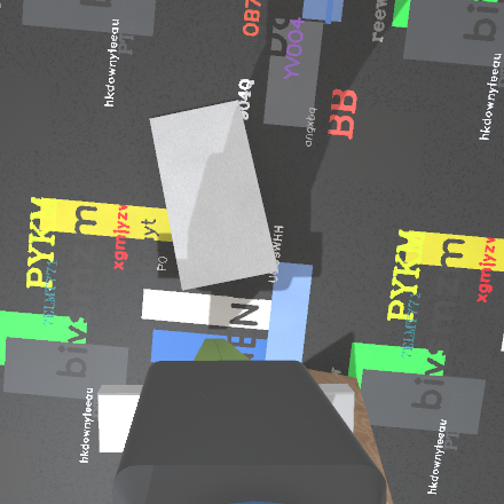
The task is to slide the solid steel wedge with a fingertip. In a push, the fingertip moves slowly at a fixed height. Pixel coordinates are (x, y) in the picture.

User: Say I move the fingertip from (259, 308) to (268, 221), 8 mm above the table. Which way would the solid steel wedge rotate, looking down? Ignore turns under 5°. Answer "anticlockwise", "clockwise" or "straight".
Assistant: anticlockwise
